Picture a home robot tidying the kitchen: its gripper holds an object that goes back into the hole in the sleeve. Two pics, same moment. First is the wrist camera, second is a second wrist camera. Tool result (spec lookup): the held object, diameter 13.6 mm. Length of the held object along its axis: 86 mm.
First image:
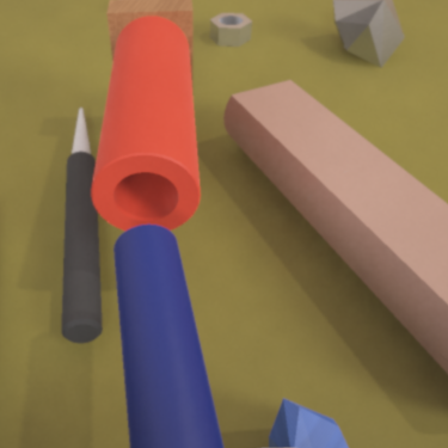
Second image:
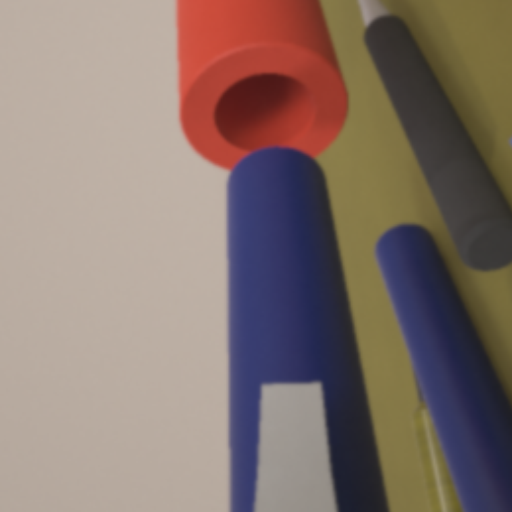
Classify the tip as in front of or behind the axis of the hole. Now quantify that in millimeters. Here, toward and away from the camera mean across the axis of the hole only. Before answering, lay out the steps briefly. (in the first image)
The first image: tip at (145, 245), hole at (146, 197)
The second image: tip at (276, 183), hole at (265, 114)
Let g be the gap along the axis, d the offset away from the first image's camera, and s the offset to the right in the first image
s ≈ 0.3 mm
In the first image it looks 10.1 mm out along the axis: 0.66 g + 0.75 d = 10.1
In the second image it looks 0.0 mm across the axis (right is positive): 0.98 d + 0.19 s = 0.0
Solving: g = 15.4 mm, d = -0.1 mm
Answer: 0.1 mm in front
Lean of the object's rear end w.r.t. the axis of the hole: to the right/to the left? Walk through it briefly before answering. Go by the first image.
Tip at (145, 245)
30 mm back along its center line: (164, 368)
If it were straight, that would be at (140, 375)
The difference has a component of 23.7 px to the right
At about 5.93 px/mm, that's 23.7 / 5.93 = 4.0 mm
Its rear end leans asin(4.0 / 30) = 8° that way, so its tip points to the left
Answer: right
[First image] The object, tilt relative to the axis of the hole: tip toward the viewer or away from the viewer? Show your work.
Tip at (145, 245)
30 mm back along its center line: (164, 368)
If it were straight, that would be at (140, 375)
The difference has a component of 5.7 px toward the viewer
At about 3.03 px/mm, that's 5.7 / 3.03 = 1.9 mm
Its rear end leans asin(1.9 / 30) = 4° that way, so its tip points away from the viewer
Answer: away
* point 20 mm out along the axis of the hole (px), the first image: (143, 261)
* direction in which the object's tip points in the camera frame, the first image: [-0.15, -0.63, 0.76]
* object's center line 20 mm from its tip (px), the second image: (286, 287)
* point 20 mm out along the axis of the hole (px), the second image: (280, 210)
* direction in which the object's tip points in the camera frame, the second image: [-0.06, -0.48, 0.87]
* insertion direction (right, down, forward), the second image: [-0.11, -0.59, 0.80]
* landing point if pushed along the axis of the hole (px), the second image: (264, 112)
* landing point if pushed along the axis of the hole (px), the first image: (147, 197)
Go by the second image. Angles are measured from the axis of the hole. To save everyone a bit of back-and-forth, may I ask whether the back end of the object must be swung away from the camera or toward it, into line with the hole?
Away
